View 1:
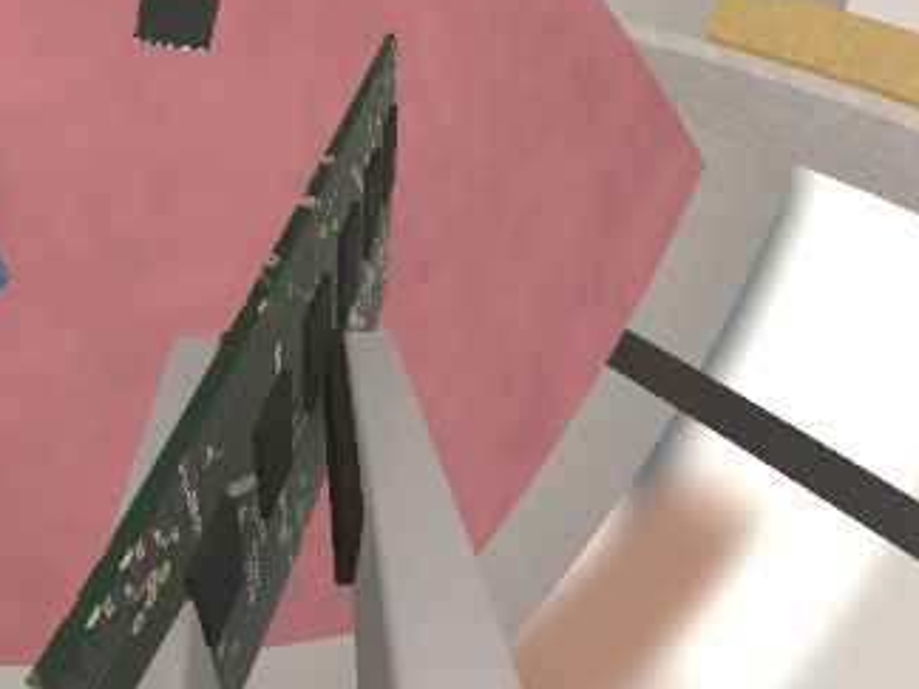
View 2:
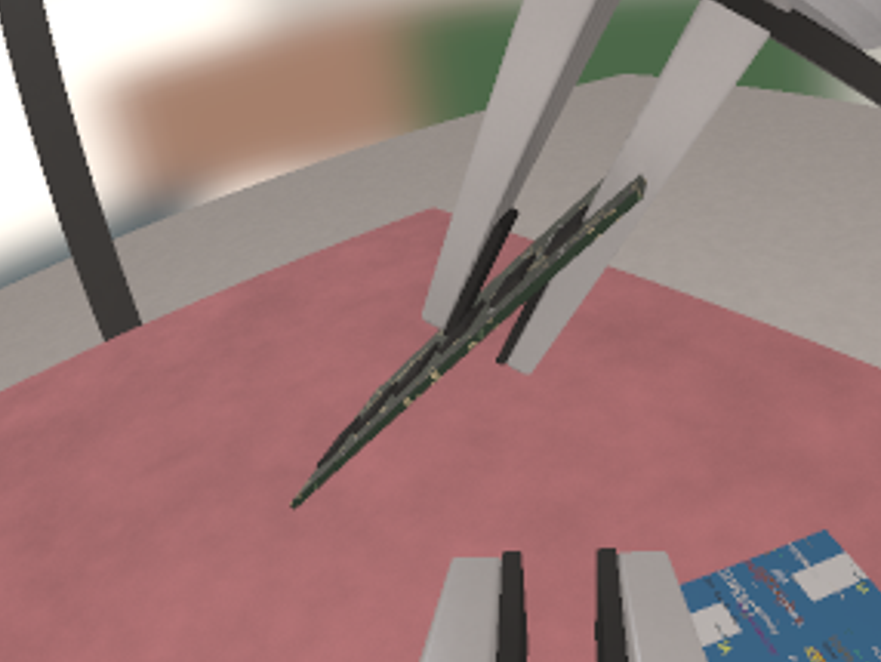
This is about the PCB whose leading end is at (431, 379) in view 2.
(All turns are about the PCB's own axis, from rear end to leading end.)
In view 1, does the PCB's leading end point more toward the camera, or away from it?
toward
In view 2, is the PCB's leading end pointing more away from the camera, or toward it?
toward
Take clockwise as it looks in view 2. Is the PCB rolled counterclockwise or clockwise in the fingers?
clockwise
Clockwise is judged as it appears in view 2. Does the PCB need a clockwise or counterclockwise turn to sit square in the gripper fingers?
counterclockwise
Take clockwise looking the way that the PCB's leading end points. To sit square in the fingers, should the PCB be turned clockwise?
yes
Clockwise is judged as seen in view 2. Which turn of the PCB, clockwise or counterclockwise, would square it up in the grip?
counterclockwise
